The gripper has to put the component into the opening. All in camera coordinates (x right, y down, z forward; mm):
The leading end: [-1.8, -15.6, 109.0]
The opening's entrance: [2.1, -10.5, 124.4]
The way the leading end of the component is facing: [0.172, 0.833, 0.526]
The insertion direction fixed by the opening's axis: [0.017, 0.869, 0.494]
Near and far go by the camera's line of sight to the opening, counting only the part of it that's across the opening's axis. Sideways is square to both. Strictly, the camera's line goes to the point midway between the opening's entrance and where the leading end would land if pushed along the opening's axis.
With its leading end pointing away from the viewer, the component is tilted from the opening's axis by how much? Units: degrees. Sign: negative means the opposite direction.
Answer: +3
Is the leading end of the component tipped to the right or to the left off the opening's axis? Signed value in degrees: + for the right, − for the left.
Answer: +9
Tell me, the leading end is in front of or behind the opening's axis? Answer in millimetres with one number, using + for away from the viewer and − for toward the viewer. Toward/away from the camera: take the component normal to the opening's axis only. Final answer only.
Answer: -10.9
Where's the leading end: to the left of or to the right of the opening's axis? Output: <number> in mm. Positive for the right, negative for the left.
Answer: -3.8
